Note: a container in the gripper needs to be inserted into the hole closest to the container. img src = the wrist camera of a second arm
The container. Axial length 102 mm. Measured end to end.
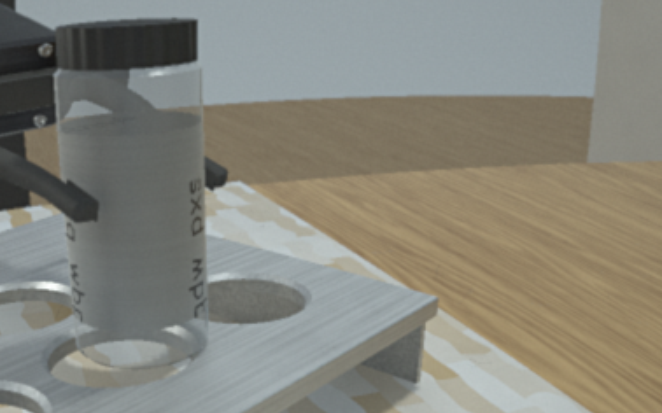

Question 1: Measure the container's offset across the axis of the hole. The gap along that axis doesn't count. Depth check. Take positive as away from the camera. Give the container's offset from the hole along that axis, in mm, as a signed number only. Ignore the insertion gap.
+4.2
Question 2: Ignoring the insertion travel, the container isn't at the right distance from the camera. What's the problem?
It's too far from the camera.
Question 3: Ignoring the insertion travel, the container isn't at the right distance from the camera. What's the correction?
Bring it closer to the camera.
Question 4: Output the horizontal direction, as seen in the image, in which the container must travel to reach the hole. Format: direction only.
left
